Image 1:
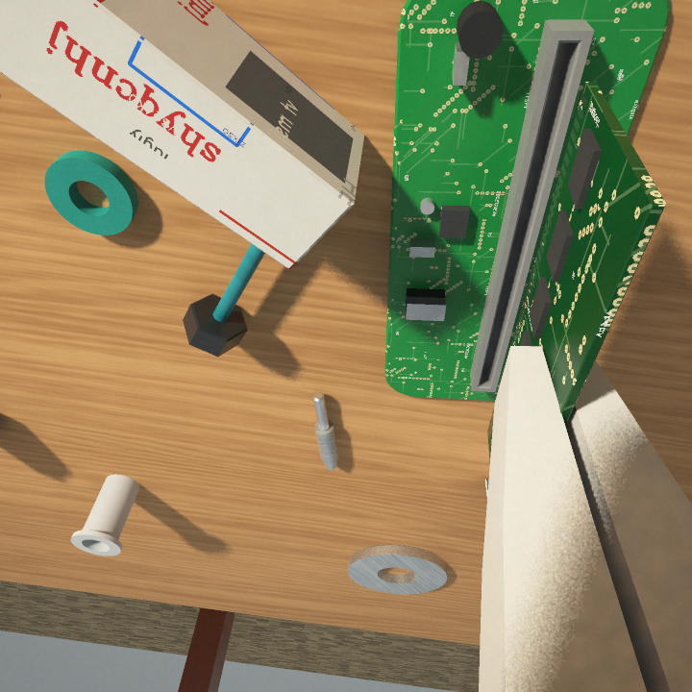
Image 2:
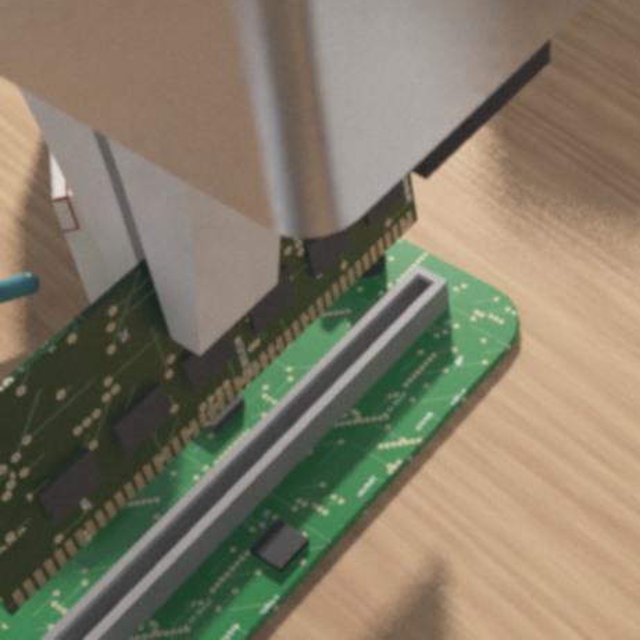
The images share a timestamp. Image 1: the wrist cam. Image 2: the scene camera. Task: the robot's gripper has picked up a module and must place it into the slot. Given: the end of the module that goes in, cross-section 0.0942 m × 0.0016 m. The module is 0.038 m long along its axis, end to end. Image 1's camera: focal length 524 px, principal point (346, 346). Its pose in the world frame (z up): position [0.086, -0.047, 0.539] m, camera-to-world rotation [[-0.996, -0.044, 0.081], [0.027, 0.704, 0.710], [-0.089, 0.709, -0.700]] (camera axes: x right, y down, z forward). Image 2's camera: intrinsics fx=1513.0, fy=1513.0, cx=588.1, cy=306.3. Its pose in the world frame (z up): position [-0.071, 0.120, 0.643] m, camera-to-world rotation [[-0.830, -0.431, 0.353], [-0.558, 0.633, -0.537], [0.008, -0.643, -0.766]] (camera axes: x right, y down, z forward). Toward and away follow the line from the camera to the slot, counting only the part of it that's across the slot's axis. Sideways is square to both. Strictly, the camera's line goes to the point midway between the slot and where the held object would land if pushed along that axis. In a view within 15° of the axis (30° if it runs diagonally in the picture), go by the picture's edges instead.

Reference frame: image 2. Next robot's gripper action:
It's lined up and straight, so slide it straight in.
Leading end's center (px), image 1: (526, 305)
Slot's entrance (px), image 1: (515, 260)
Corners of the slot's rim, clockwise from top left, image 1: (559, 48), (577, 48), (490, 385), (479, 385)
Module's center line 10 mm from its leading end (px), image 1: (531, 337)
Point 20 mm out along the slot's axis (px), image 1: (528, 315)
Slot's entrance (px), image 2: (250, 456)
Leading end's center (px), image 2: (232, 396)
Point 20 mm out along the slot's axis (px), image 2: (229, 384)
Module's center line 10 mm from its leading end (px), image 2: (219, 356)
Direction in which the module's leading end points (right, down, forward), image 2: [0.02, 0.66, 0.75]
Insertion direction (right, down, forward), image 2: [-0.01, 0.64, 0.77]
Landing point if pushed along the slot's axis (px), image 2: (249, 455)
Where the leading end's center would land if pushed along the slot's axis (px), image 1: (515, 260)
